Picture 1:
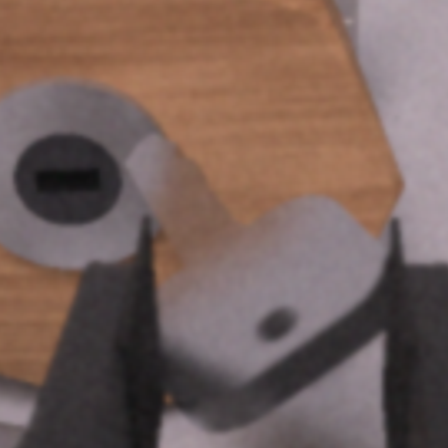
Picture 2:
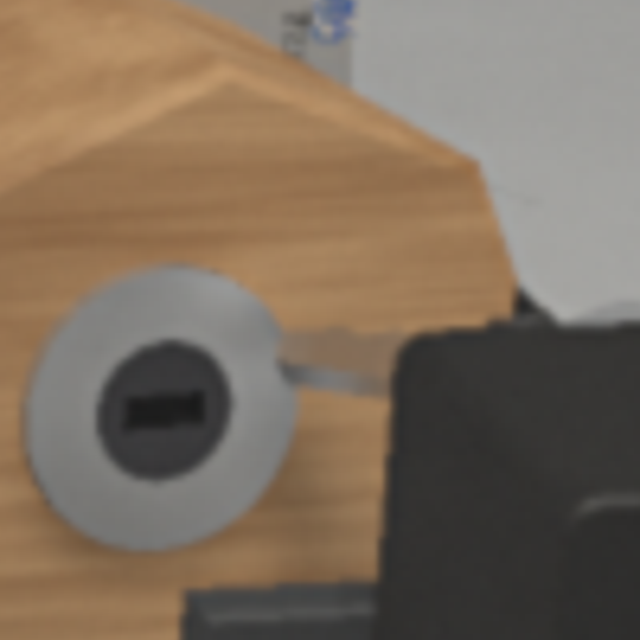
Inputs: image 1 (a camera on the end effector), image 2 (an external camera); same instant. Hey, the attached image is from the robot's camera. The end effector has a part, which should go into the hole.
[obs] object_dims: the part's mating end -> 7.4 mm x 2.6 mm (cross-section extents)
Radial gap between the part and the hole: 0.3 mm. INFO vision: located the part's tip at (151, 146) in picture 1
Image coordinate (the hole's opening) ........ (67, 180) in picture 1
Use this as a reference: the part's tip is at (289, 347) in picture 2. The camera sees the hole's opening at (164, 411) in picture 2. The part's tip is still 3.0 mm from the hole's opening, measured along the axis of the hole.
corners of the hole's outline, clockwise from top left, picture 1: (33, 170), (99, 168), (101, 190), (36, 192)
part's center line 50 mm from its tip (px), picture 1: (289, 342)
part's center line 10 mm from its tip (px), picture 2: (357, 357)
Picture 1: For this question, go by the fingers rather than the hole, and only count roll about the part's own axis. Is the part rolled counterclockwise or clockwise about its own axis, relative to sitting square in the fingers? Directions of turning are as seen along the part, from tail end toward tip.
counterclockwise
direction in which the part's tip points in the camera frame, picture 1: [-0.33, -0.16, 0.93]
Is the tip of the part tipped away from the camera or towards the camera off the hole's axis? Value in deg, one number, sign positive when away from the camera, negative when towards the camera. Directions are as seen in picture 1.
12
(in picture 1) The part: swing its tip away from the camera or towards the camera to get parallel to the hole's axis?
towards
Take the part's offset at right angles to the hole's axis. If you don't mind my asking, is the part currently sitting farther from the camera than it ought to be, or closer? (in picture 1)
closer
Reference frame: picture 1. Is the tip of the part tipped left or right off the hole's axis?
left
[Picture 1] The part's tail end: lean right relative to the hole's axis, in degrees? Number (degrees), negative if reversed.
12
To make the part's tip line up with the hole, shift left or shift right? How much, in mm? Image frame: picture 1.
left, 9.7 mm
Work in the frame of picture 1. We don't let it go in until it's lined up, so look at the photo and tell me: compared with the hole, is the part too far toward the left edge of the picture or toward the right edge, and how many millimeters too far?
Toward the right edge, 9.7 mm
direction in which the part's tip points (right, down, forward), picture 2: [-0.59, -0.10, 0.80]
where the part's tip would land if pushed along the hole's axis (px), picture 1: (152, 134)
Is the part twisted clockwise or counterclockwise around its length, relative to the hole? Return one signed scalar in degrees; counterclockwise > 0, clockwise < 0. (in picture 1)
28
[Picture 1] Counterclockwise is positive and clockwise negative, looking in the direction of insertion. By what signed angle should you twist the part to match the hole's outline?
-28°
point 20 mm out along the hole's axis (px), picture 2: (252, 475)
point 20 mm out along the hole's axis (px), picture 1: (54, 275)
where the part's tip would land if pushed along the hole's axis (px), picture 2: (276, 338)
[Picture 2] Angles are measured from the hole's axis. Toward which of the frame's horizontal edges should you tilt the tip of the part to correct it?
Toward the top edge
